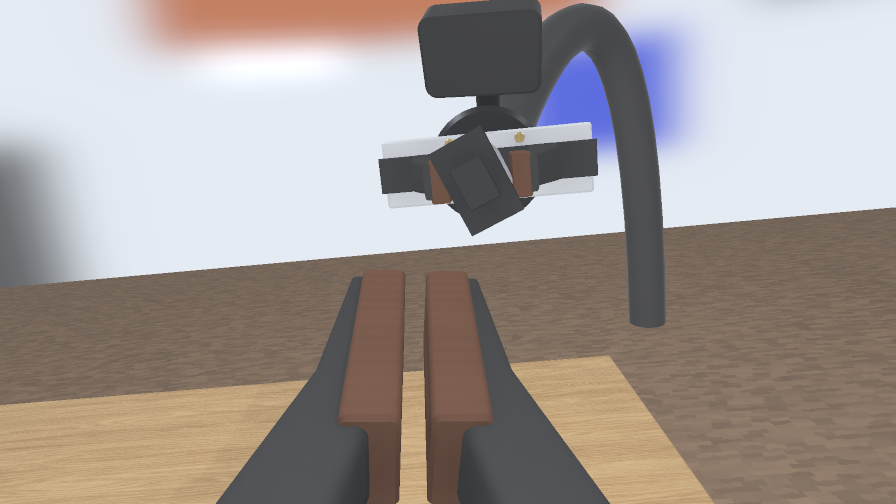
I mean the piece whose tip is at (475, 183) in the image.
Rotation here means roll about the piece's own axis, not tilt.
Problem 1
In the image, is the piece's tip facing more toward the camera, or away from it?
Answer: toward
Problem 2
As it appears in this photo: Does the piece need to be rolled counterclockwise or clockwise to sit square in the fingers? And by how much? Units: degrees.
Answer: 24° clockwise
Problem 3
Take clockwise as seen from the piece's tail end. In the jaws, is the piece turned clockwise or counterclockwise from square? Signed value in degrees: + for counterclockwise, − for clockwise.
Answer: -24
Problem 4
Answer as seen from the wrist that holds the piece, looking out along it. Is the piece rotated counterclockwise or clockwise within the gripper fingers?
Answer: clockwise
